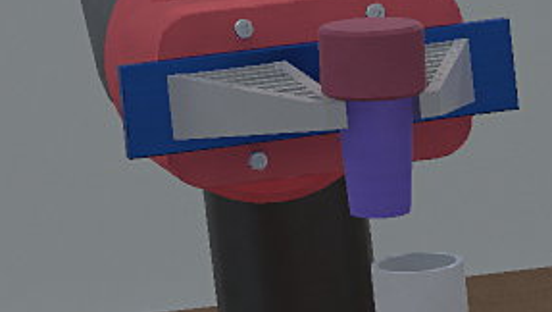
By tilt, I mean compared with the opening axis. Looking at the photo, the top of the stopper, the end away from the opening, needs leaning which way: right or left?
left
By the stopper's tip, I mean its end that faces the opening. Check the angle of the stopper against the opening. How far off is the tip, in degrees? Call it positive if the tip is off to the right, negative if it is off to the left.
-3°
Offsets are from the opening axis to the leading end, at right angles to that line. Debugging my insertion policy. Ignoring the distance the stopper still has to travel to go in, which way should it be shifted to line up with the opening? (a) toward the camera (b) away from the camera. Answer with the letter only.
b
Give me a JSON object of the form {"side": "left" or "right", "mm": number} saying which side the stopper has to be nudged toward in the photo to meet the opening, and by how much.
{"side": "right", "mm": 7.0}
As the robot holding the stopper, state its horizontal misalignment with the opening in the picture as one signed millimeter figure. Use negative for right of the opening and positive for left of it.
+7.0 mm
